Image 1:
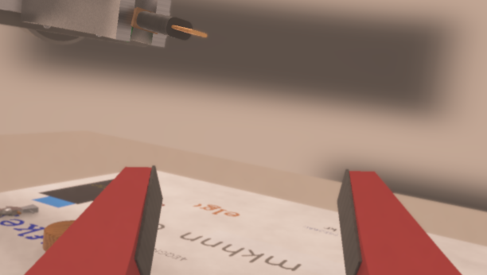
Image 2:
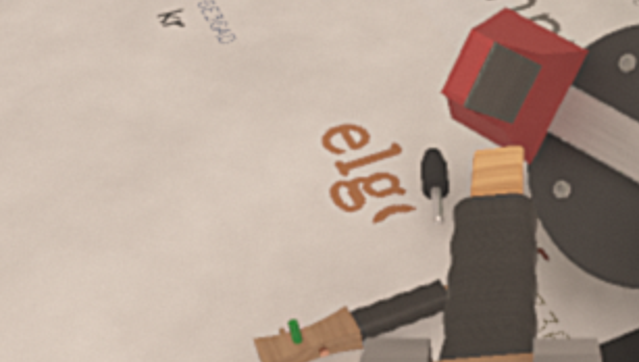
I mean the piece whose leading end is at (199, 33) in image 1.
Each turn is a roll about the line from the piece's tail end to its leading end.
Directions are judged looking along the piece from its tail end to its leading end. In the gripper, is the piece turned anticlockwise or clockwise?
anticlockwise
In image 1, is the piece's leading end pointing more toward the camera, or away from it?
toward
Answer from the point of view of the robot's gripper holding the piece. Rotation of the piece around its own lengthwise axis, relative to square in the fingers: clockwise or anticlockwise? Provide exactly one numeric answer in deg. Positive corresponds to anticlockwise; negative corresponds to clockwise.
6
